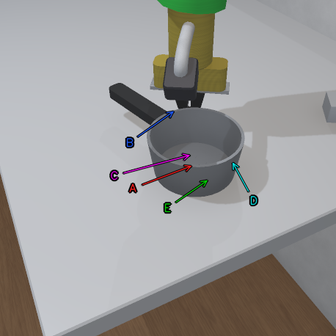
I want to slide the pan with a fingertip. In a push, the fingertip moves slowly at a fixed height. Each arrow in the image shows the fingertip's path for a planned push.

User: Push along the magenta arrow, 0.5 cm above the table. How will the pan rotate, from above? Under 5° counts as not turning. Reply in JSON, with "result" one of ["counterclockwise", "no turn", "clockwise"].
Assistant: {"result": "clockwise"}
